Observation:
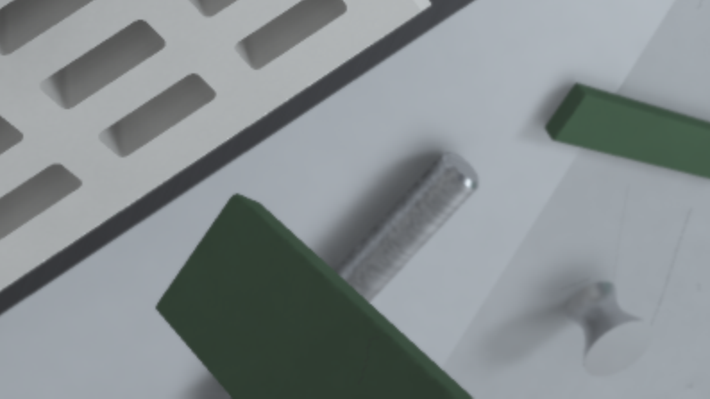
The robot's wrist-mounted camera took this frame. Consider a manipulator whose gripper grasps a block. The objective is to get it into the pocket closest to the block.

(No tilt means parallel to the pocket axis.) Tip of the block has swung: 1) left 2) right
1

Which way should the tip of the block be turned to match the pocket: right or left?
Right

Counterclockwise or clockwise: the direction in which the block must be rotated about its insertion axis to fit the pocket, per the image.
clockwise

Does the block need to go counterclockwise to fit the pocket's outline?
No

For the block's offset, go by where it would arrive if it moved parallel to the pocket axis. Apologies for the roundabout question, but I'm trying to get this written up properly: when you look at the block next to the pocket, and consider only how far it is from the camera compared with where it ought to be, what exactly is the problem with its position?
It's too close to the camera

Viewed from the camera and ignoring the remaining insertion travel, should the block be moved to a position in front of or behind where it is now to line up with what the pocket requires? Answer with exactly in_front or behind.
behind

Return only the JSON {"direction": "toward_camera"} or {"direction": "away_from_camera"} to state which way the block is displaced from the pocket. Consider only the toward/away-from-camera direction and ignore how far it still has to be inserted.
{"direction": "toward_camera"}

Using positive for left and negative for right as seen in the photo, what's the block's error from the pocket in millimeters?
-2 mm

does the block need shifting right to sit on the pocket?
no

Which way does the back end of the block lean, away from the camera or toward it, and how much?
Toward the camera, 3.5 degrees.
